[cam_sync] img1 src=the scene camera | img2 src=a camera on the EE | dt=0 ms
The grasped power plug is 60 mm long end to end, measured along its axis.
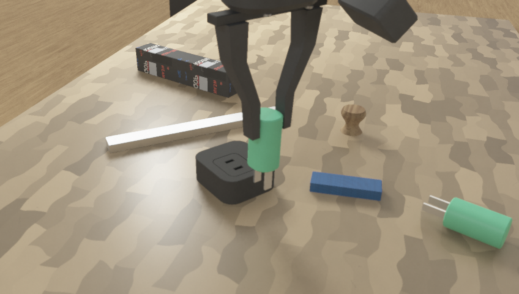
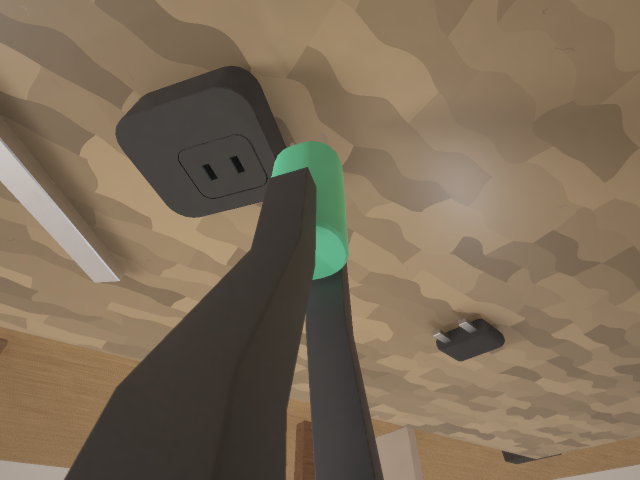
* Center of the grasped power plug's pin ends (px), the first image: (262, 185)
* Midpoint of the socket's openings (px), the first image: (234, 164)
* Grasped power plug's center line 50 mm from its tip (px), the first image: (265, 126)
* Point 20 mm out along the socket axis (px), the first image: (234, 142)
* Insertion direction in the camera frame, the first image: [-0.03, 0.87, 0.49]
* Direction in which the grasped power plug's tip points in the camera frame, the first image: [-0.05, 0.88, 0.47]
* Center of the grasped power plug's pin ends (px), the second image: (310, 145)
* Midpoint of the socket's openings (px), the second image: (223, 169)
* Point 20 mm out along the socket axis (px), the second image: (213, 199)
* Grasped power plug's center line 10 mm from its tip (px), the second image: (309, 158)
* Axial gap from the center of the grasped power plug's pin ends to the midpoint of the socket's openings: 0.2 mm
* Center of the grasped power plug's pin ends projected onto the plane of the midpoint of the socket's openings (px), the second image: (310, 144)
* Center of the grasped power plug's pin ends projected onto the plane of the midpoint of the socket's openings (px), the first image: (262, 185)
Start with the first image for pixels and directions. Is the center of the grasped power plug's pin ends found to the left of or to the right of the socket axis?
Right
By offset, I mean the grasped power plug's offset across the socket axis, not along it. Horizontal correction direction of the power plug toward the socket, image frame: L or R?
L
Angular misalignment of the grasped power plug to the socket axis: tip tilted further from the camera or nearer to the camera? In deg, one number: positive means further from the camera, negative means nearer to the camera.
-1
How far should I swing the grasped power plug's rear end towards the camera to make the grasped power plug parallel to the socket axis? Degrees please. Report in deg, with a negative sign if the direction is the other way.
1
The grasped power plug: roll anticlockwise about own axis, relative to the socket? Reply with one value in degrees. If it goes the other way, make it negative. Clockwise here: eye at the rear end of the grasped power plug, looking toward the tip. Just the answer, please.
2
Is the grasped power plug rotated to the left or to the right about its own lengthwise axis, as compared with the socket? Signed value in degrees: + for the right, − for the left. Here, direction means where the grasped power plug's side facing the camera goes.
2
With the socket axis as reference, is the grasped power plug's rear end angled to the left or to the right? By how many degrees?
Right, 1°
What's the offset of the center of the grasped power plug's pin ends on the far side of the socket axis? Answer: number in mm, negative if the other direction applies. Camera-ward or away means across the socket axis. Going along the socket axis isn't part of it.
-30.2
